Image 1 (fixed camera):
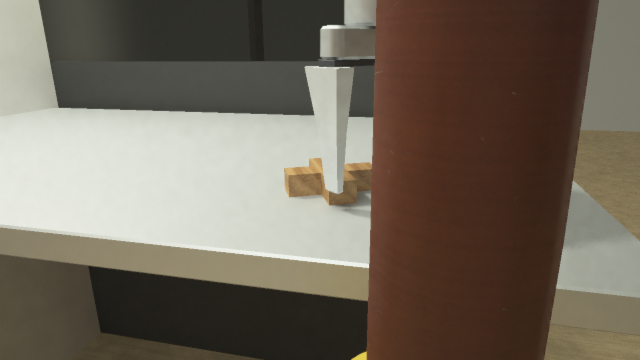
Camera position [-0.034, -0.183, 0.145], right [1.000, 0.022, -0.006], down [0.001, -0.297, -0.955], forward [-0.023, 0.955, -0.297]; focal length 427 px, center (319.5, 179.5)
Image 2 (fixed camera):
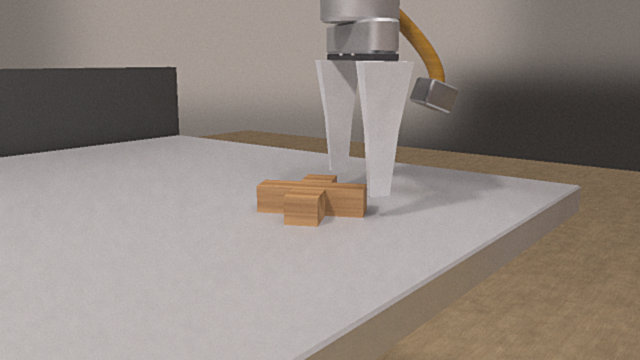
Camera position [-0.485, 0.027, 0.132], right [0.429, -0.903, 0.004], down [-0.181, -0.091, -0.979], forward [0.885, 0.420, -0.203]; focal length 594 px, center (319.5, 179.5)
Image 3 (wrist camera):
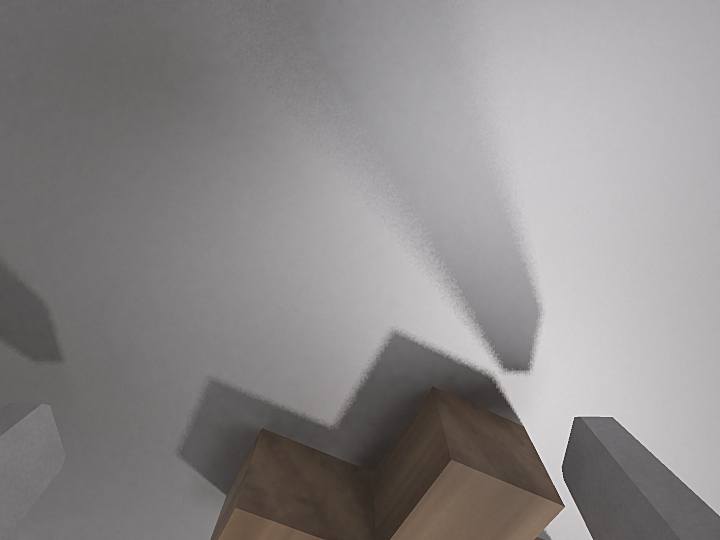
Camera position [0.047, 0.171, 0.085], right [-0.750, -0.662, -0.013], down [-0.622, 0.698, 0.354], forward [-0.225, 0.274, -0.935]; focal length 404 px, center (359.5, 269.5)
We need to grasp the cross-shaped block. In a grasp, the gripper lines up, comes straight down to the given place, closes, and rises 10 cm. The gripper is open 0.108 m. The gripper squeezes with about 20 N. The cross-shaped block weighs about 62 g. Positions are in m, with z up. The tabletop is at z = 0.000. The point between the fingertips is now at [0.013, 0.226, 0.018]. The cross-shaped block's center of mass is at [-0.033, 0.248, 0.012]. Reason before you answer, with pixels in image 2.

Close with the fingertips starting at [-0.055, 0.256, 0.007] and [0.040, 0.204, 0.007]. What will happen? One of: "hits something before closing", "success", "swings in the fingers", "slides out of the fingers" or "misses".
Open fingertips: [292, 207] and [388, 191]
Their height above the table: 0.007 m
Way in: a finger hits the cross-shaped block at [290, 191].
Answer: hits something before closing
